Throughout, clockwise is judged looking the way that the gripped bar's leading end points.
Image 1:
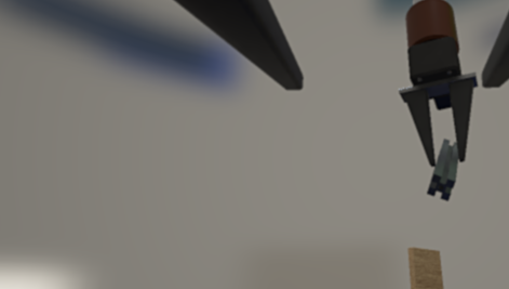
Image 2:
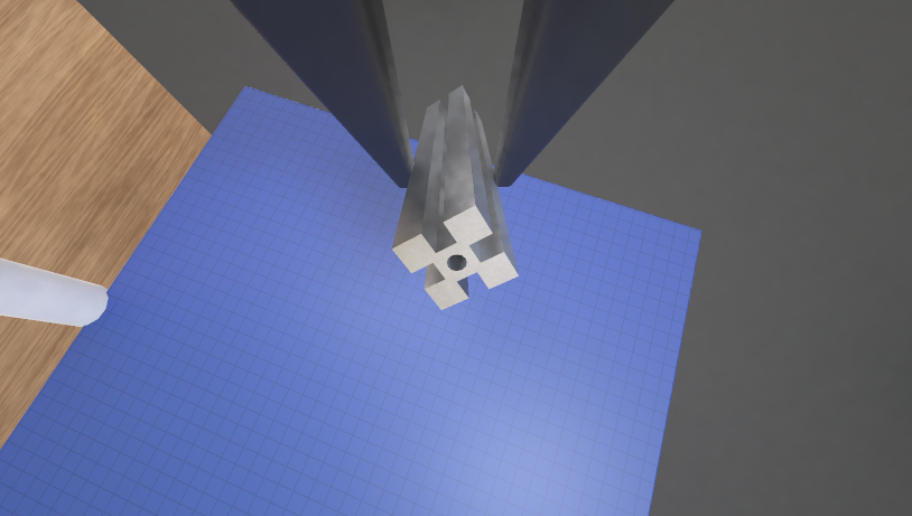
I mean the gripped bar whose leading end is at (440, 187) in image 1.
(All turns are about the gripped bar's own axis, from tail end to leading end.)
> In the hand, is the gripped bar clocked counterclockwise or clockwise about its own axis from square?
Counterclockwise
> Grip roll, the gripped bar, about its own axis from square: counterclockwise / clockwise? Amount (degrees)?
30° counterclockwise
